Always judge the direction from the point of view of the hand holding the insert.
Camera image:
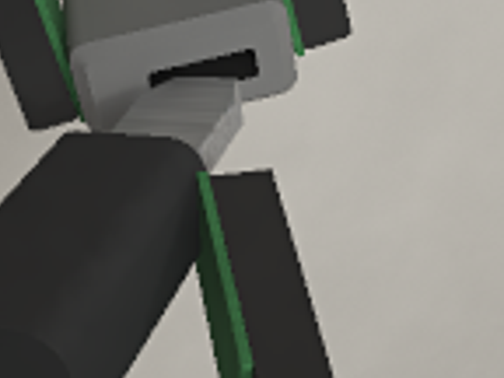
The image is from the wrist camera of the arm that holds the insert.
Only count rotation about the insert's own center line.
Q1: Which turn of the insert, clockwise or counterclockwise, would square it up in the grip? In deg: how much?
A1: 16 degrees clockwise
